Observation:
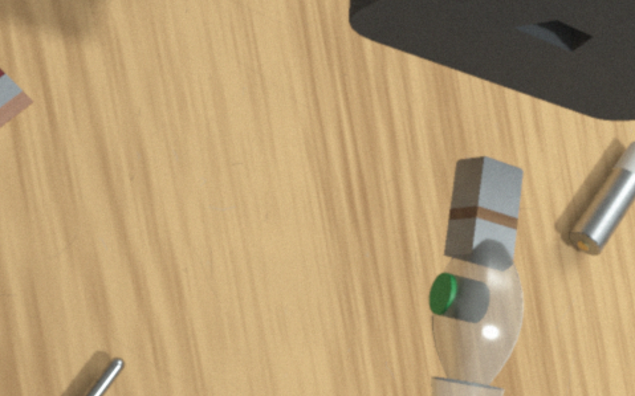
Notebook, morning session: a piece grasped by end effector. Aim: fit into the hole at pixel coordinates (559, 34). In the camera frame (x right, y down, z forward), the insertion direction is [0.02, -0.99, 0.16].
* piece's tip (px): x=495, y=165
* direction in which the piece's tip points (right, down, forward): [0.12, -0.96, 0.25]
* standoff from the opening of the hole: 17.1 mm
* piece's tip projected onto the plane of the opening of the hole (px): x=496, y=58
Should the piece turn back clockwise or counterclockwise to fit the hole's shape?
clockwise
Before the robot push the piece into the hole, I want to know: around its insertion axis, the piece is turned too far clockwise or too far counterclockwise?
Too far counterclockwise
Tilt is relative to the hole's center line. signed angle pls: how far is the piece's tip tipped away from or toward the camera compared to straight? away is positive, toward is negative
+6°
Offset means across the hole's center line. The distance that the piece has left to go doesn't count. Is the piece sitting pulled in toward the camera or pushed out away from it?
Pushed out away from the camera, 9.0 mm.
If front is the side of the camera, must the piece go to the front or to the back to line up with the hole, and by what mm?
To the front, 9.0 mm.
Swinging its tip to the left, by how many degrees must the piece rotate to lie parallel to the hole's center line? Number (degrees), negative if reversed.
6
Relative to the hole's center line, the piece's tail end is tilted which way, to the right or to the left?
left
